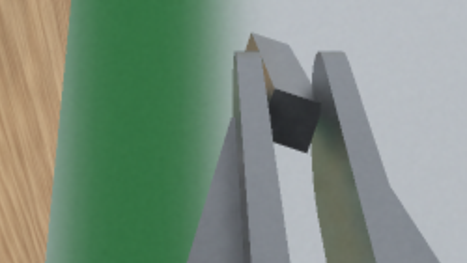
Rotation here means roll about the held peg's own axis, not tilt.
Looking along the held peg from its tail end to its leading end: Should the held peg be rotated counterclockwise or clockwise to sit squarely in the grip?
Counterclockwise
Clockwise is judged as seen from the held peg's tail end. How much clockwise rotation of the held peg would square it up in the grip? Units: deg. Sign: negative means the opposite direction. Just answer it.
-19
